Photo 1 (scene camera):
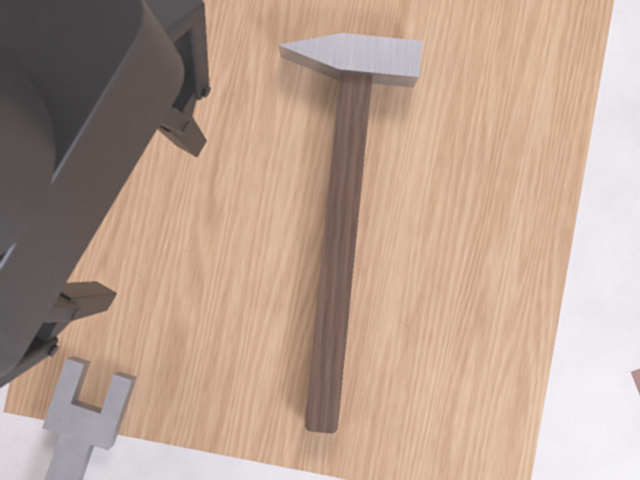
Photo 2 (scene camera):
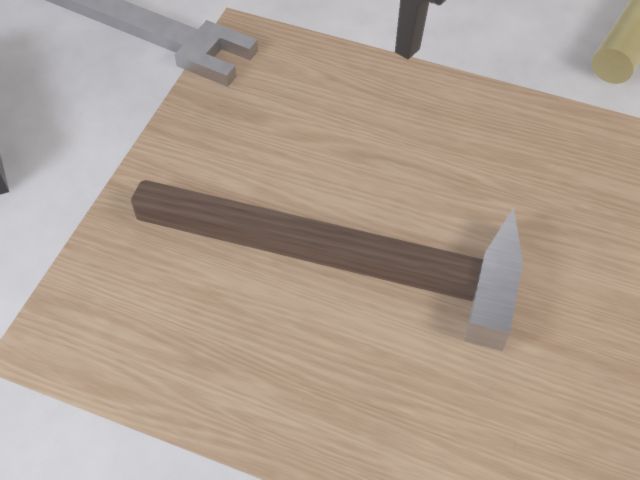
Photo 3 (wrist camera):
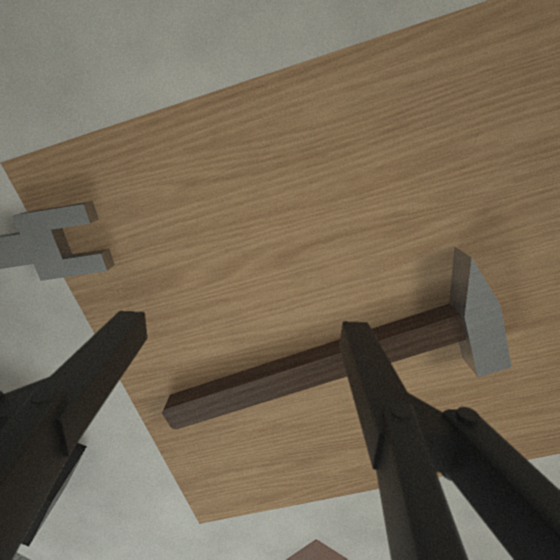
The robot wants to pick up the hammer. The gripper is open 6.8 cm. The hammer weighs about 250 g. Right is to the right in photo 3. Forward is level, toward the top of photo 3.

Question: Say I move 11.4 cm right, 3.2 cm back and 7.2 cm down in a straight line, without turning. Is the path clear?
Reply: Yes.
